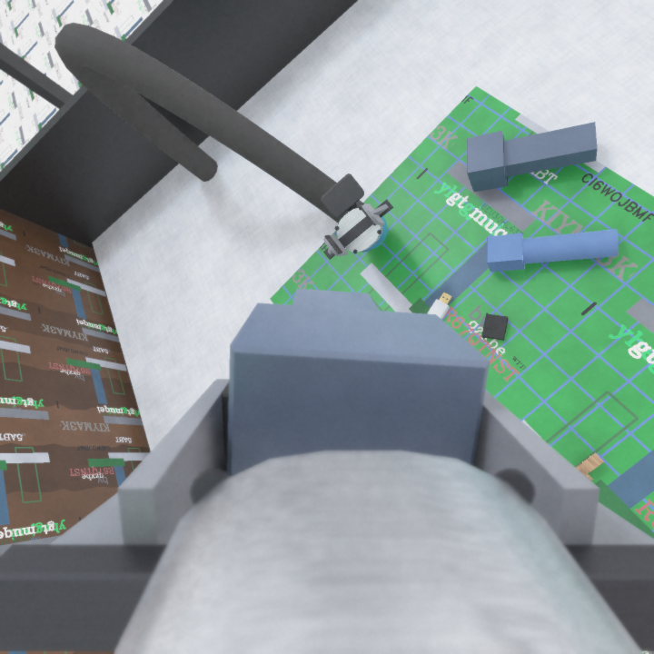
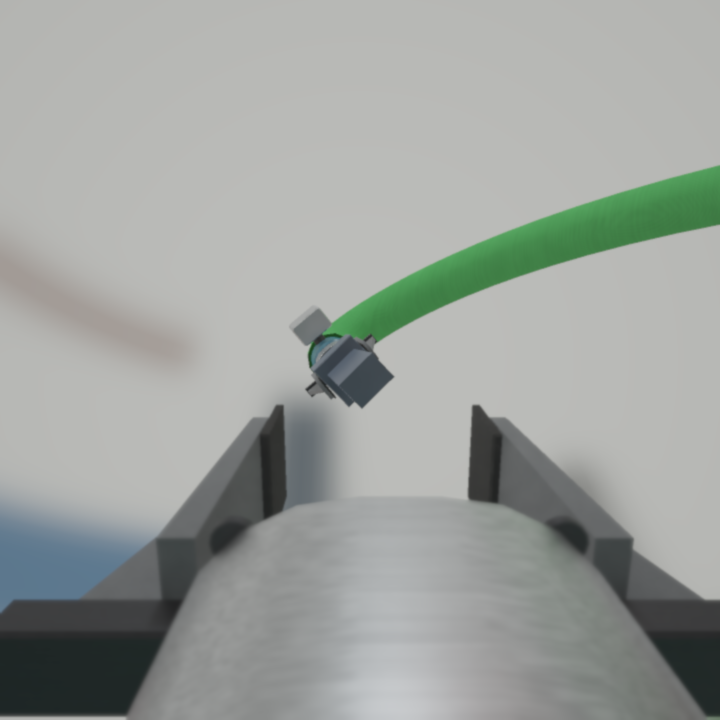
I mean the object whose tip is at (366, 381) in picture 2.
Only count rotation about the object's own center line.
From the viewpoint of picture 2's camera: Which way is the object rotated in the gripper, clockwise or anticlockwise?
anticlockwise
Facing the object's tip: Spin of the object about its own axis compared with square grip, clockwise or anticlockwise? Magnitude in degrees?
anticlockwise, 4.1°
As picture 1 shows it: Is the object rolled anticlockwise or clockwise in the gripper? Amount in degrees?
clockwise, 4.1°
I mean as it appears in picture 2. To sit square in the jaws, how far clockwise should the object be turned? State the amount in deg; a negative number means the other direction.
4.1
